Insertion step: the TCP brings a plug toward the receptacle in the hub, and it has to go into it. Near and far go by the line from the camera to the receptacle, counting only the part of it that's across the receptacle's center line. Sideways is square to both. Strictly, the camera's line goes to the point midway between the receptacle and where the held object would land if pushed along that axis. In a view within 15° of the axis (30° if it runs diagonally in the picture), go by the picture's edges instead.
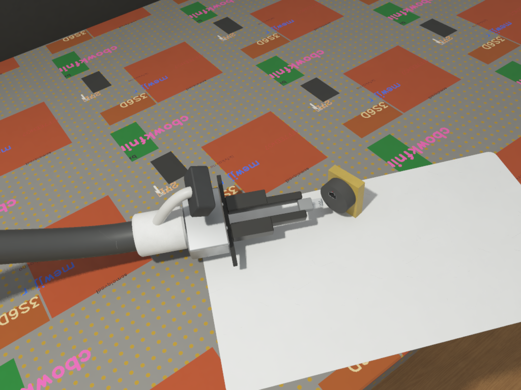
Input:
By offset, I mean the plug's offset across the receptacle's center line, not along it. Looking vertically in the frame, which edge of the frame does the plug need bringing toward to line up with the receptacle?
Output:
The bottom edge
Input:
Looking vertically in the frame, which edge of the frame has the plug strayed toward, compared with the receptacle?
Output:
The top edge
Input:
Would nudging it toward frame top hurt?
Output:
Yes
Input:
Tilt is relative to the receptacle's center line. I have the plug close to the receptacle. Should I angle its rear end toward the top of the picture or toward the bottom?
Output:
Bottom
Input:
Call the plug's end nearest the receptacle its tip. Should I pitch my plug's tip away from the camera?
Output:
Yes.
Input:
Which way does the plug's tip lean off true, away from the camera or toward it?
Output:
Toward
